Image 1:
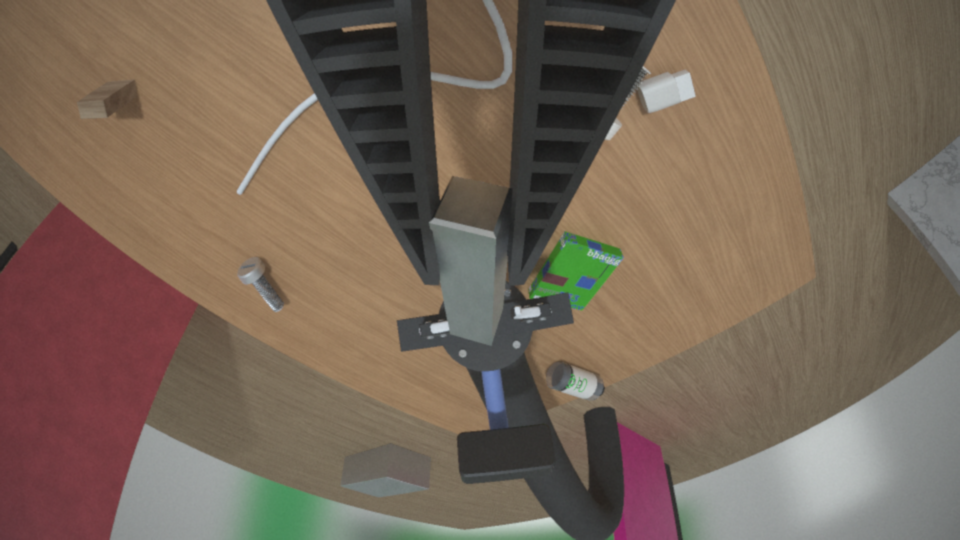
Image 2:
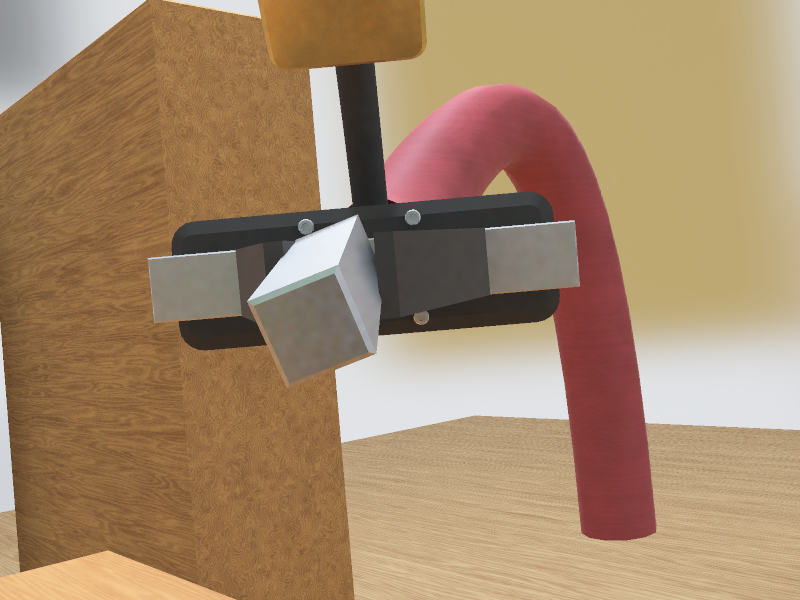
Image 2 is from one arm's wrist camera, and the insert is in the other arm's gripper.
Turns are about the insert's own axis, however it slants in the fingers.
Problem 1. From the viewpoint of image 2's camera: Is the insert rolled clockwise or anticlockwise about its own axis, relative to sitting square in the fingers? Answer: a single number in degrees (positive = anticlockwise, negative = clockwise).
17
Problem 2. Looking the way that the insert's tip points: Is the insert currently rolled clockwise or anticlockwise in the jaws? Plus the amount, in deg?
clockwise, 17°
